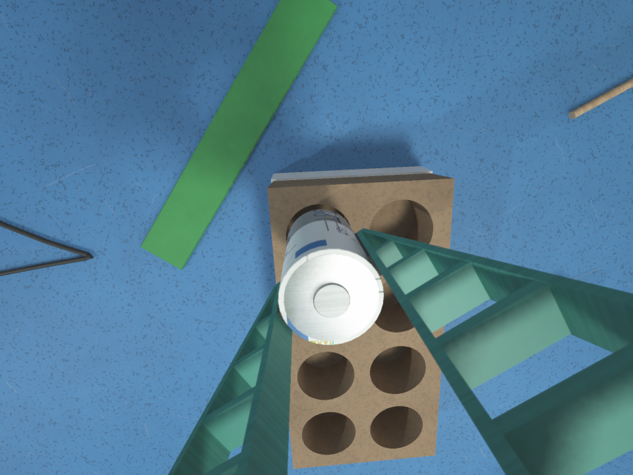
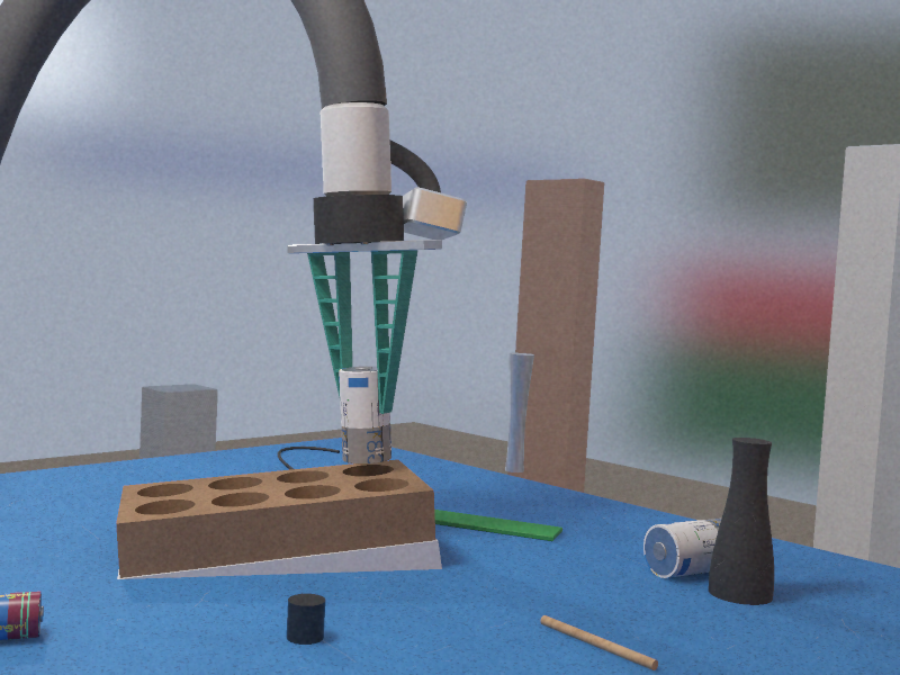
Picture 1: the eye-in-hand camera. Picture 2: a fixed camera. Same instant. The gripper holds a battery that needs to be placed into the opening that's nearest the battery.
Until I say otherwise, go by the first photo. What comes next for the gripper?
It's lined up and straight, so guide it straight in.
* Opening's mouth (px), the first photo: (319, 236)
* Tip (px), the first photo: (320, 241)
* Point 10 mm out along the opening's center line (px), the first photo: (320, 242)
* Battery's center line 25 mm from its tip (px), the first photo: (324, 259)
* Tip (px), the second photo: (367, 458)
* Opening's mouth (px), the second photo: (368, 470)
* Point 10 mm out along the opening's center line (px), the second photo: (367, 455)
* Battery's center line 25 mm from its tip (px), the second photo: (365, 422)
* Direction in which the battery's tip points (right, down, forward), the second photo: [0.03, 1.00, 0.09]
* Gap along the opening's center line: 0.0080 m
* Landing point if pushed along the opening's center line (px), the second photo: (367, 470)
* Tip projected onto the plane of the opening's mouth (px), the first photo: (319, 237)
